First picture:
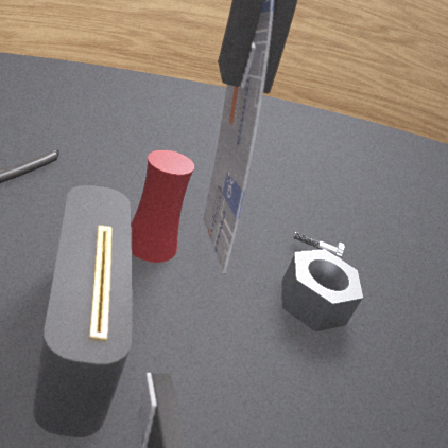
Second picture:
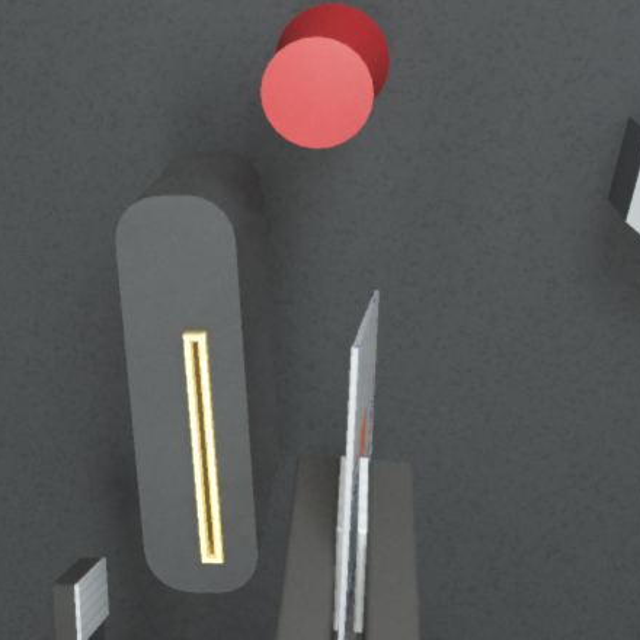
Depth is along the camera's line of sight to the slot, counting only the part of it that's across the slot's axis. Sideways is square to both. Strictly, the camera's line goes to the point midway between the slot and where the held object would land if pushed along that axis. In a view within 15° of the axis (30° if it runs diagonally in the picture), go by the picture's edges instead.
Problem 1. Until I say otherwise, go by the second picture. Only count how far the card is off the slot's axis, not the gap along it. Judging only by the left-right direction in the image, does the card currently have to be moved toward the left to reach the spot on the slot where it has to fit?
Yes
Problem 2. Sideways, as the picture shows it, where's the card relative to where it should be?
Too far right
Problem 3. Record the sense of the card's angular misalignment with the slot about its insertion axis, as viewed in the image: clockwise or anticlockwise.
clockwise
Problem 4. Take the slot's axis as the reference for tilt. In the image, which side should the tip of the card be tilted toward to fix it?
Left
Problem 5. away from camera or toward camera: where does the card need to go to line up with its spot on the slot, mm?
away from camera, 23.9 mm
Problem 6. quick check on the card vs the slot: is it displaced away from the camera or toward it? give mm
toward the camera, 23.9 mm
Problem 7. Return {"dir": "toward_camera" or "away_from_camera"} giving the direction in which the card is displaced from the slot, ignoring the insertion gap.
{"dir": "toward_camera"}
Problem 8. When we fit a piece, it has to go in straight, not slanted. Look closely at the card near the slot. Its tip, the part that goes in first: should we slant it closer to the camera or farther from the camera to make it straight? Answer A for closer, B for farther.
A
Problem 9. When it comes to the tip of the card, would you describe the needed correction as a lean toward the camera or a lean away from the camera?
Toward
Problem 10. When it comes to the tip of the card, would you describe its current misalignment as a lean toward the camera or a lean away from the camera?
Away
